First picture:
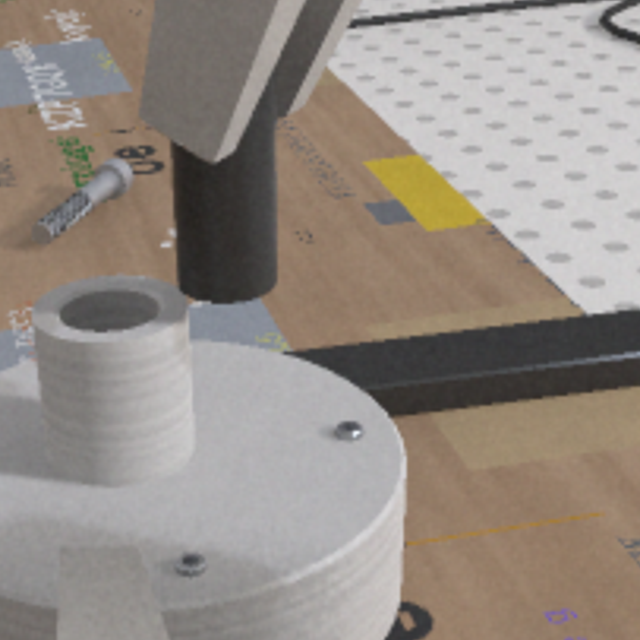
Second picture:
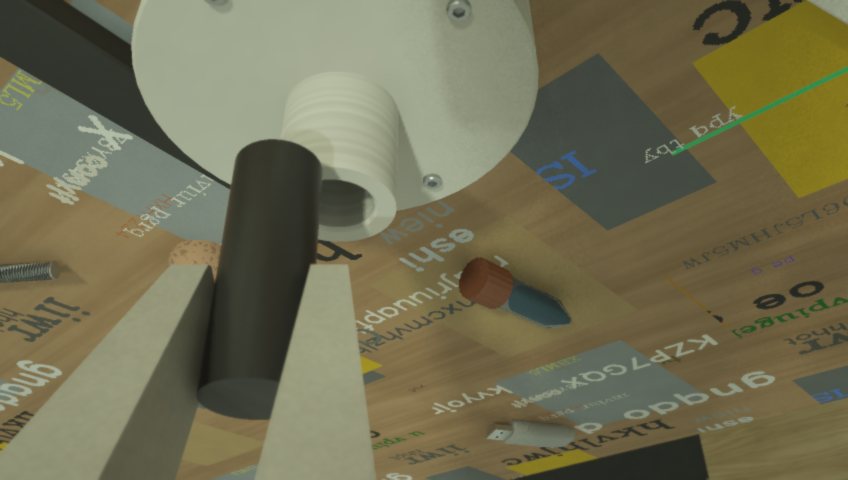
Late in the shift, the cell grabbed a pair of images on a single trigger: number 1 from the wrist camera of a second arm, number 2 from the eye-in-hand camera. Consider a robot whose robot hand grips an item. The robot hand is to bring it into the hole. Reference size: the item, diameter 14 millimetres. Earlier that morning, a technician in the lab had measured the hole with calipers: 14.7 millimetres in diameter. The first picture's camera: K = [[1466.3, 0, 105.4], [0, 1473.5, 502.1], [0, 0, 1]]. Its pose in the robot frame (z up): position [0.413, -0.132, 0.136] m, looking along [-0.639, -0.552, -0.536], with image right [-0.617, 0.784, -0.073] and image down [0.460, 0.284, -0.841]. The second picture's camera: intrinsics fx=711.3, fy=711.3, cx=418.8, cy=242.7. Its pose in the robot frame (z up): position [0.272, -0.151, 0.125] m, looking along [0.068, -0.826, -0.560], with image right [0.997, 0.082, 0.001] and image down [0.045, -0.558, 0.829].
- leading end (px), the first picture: (227, 281)
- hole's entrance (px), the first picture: (109, 307)
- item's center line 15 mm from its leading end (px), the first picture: (224, 179)
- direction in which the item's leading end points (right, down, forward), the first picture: [0.07, 0.83, 0.56]
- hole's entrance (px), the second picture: (334, 207)
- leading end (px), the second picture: (279, 169)
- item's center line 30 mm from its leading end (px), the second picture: (260, 334)
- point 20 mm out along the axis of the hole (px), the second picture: (326, 302)
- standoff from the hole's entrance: 4 mm
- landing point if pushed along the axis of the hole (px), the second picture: (281, 150)
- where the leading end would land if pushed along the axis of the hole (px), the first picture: (228, 306)
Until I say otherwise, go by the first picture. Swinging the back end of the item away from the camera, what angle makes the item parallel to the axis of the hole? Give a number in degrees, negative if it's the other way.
+1.6
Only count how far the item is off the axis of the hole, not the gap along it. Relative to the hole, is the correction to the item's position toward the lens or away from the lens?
Away from the lens
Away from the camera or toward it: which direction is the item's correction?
Away from the camera.
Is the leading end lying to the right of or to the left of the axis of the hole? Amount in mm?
right, 17 mm
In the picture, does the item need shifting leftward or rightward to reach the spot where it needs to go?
It needs shifting leftward.
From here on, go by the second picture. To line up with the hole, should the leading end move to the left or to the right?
right
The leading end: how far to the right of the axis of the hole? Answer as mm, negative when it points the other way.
-10
